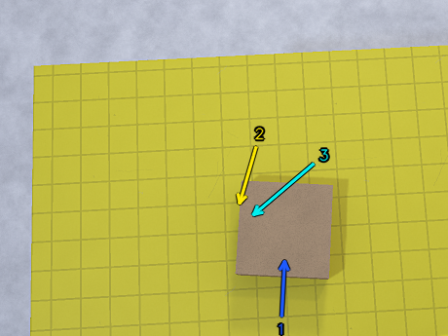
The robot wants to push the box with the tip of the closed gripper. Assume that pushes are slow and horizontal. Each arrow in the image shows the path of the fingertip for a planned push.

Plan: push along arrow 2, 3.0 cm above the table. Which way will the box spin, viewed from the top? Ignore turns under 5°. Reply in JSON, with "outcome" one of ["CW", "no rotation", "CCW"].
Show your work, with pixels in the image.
The push goes from [255, 147] to [239, 203].
In the image, it goes mostly down.
The center of mass is at [285, 230].
The push's line passes left of the center of mass.
Pushing down, left of the center of mass, turns it counterclockwise.
Answer: {"outcome": "CCW"}
